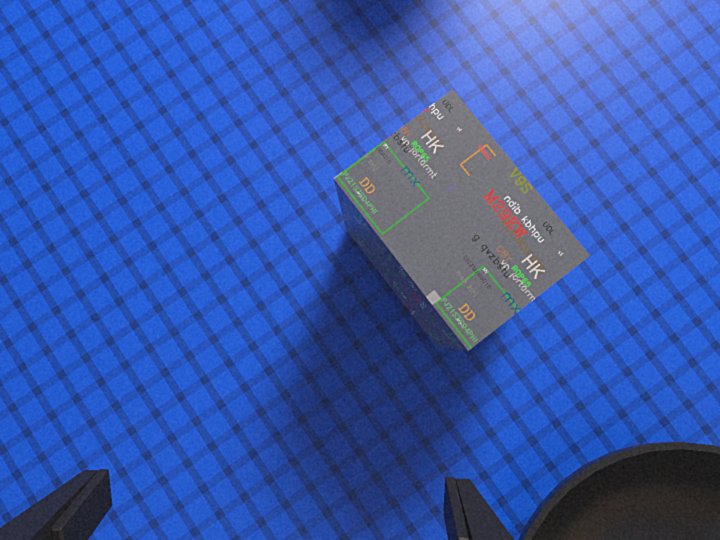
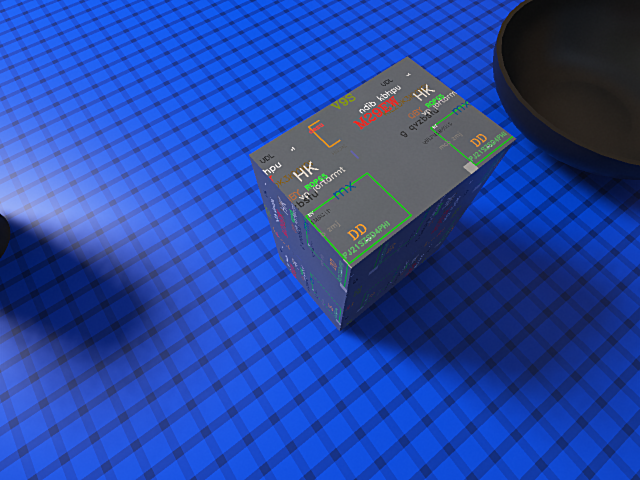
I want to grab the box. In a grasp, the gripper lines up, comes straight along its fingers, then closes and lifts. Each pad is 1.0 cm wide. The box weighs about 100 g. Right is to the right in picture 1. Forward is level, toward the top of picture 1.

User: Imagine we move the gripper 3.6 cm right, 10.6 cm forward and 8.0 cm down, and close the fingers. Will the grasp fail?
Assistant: Yes.

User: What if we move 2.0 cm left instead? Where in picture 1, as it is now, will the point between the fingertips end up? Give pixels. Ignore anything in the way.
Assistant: (193, 489)

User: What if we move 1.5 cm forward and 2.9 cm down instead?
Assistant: (293, 410)
